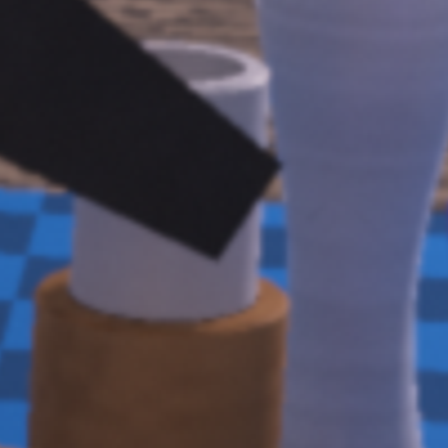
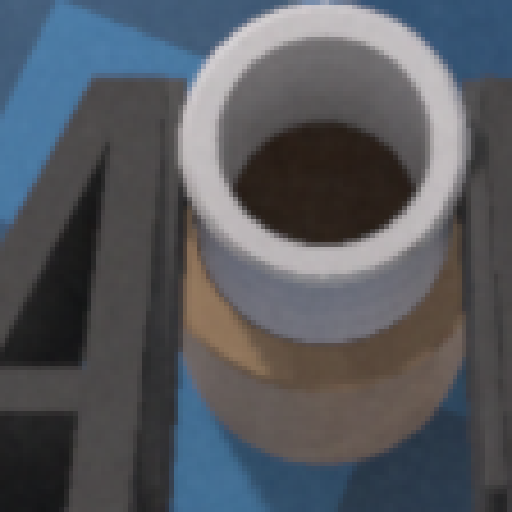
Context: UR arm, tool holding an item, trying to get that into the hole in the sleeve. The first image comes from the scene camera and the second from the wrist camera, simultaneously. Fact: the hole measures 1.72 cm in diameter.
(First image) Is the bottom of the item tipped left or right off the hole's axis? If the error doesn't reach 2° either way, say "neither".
neither
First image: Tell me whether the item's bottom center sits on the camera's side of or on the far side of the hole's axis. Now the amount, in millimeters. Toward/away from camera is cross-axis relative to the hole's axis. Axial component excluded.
Camera's side, 0.1 mm
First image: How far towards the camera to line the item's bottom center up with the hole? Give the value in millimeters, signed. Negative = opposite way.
-0.1
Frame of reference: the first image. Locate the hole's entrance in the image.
(162, 293)
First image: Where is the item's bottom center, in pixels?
(163, 292)
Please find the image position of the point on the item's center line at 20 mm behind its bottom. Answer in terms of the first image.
(175, 80)
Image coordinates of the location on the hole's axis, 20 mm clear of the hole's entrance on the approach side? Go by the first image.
(174, 81)
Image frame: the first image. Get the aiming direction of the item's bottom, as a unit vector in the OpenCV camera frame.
[-0.08, 0.98, 0.18]
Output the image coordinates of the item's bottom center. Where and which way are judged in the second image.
(323, 214)
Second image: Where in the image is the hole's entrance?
(322, 215)
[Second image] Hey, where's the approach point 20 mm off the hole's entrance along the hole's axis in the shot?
(322, 146)
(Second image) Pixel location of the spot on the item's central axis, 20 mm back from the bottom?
(324, 145)
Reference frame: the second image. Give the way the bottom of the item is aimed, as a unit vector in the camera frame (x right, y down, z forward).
[0.00, 0.33, 0.94]
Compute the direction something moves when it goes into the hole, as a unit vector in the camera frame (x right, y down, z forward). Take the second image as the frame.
[0.00, 0.33, 0.94]
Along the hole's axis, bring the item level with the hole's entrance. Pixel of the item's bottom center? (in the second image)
(323, 215)
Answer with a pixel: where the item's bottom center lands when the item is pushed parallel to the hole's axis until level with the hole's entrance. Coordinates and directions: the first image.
(163, 293)
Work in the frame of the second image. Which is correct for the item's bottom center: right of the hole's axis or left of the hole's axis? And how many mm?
Right, 0.1 mm
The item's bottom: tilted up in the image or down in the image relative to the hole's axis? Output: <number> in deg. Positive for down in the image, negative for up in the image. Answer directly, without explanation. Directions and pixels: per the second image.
0
